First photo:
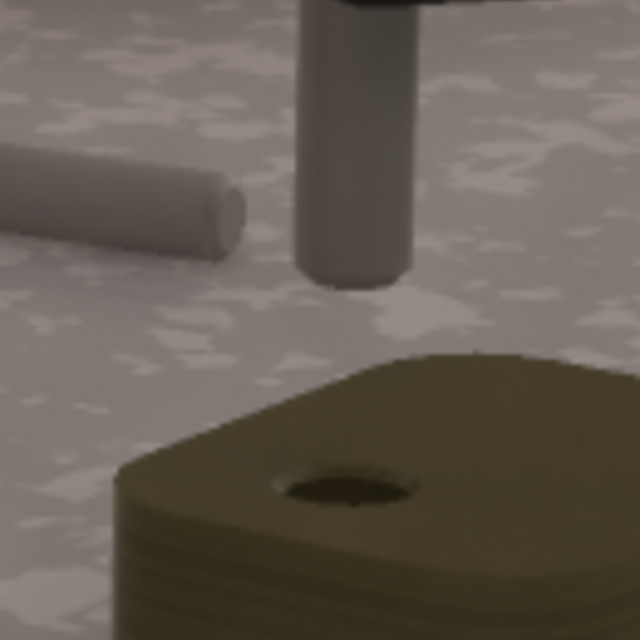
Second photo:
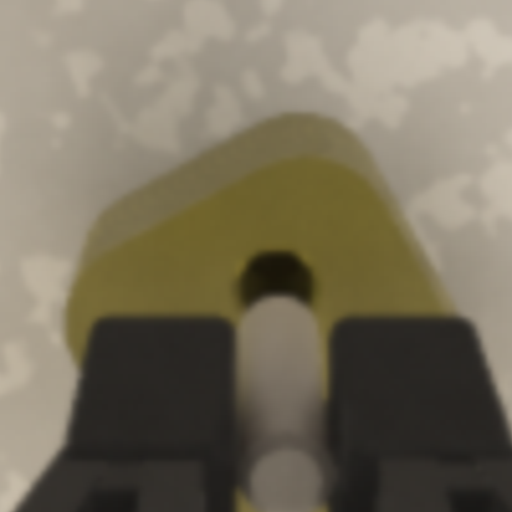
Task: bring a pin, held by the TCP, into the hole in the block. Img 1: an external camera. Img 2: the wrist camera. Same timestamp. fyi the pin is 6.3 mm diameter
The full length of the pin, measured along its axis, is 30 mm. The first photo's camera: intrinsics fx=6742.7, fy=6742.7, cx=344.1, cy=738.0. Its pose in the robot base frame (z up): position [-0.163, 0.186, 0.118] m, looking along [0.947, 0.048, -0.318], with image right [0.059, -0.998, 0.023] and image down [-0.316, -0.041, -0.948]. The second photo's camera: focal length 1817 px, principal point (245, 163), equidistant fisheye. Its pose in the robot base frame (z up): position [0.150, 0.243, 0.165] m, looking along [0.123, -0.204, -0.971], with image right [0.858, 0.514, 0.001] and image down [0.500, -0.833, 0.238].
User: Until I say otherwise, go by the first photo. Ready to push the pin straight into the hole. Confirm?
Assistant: Yes. It's lined up and straight, so slide it straight in.
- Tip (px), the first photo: (352, 279)
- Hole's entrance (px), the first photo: (346, 484)
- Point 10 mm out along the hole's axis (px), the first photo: (351, 300)
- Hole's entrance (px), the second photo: (276, 288)
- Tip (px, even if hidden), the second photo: (278, 331)
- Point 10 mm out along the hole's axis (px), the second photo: (278, 326)
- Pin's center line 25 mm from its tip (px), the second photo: (285, 453)
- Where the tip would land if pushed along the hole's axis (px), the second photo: (276, 288)
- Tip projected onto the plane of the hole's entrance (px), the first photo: (347, 485)
